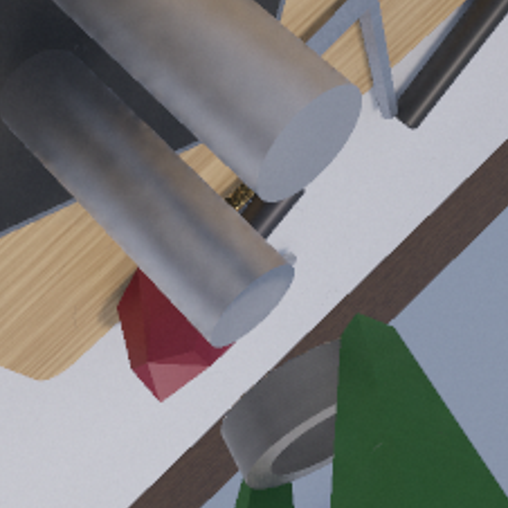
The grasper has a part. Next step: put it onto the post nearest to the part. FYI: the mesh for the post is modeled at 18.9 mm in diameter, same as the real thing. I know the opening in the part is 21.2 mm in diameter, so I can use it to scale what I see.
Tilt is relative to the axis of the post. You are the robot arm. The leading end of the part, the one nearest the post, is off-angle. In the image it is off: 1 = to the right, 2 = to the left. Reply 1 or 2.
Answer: 1
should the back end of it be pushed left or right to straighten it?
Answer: right
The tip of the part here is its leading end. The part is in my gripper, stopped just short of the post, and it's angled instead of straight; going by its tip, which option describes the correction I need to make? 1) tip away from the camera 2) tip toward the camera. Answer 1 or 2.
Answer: 2
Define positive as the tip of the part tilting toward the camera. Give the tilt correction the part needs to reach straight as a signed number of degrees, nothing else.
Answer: 8.1
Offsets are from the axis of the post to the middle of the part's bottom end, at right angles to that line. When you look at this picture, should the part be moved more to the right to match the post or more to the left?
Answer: right
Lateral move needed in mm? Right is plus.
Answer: 3.6 mm
